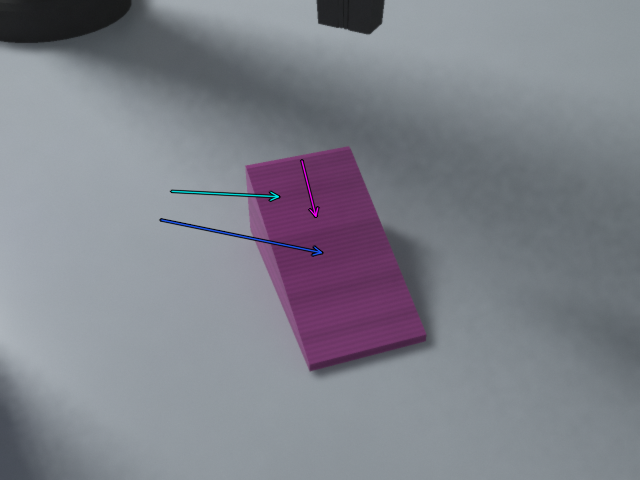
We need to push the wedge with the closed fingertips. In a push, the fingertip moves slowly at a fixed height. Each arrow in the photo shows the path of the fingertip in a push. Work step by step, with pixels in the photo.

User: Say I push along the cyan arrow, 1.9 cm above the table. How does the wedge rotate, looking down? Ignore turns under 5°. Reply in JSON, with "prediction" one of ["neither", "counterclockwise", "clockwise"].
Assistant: Center of mass: [321, 241]
Path: [171, 191] to [278, 196]
Looking along the push, its line passes 1.1 cm left of the center of mass.
Pushing on the left turns it clockwise.
Answer: {"prediction": "clockwise"}
